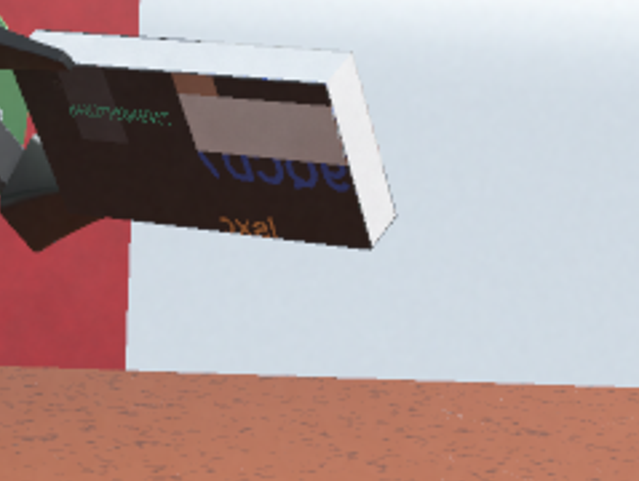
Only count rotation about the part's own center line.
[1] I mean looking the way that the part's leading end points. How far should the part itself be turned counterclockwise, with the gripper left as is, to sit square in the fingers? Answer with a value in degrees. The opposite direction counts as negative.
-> -19

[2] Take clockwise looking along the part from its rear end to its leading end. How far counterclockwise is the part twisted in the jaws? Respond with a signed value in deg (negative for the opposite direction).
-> 19

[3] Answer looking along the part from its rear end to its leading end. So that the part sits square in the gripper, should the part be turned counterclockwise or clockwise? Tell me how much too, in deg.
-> clockwise, 19°
